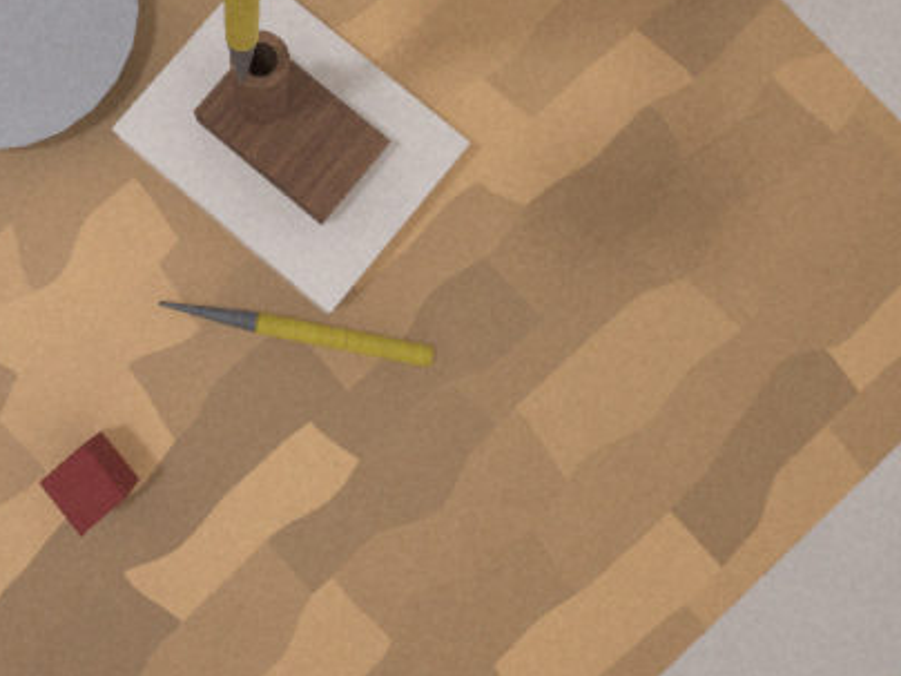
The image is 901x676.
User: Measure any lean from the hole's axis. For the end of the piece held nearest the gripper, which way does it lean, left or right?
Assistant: right
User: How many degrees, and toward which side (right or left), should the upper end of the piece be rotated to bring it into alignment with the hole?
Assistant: 2° to the left
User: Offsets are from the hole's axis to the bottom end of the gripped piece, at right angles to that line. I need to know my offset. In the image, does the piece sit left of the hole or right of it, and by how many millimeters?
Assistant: Left of it, 5 mm
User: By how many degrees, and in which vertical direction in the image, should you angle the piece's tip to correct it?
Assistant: 4° up
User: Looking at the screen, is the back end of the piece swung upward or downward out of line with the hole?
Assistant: upward
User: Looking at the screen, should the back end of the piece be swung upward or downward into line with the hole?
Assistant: downward
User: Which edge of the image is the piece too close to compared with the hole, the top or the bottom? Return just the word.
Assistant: bottom
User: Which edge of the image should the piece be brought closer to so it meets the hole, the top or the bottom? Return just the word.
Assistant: top
